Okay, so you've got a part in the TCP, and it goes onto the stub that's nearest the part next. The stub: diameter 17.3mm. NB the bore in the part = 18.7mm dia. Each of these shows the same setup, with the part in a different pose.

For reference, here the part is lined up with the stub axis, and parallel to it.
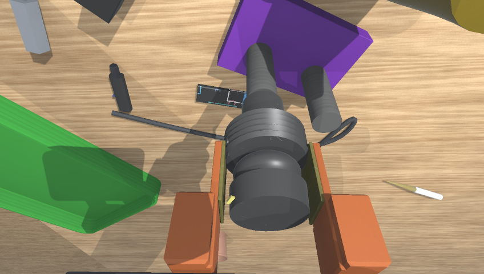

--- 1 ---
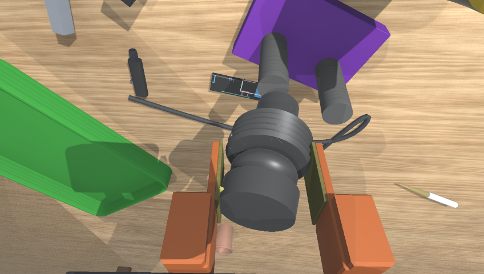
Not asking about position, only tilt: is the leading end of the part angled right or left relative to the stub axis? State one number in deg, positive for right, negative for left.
8

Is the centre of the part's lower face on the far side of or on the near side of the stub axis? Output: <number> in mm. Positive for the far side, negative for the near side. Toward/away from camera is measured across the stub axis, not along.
4

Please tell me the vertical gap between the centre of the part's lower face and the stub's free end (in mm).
11 mm

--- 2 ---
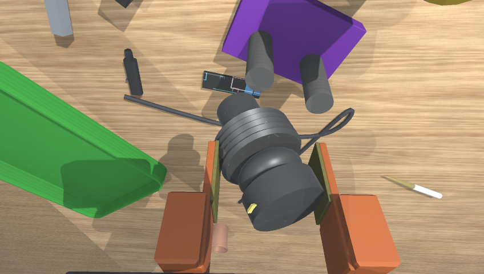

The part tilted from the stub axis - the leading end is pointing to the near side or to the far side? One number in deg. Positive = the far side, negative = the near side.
-1

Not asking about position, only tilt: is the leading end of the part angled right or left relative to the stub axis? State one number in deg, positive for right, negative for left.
-23

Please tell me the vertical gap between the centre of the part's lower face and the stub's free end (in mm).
27 mm

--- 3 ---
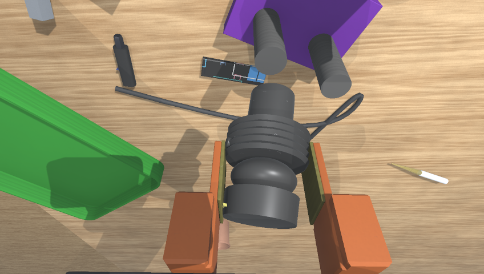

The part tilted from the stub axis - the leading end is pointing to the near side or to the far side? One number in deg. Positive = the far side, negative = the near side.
-14

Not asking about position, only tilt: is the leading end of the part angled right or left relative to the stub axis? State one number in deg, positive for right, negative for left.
10

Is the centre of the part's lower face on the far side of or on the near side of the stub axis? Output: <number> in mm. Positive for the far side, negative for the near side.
7

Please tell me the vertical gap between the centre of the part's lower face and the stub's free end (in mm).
20 mm
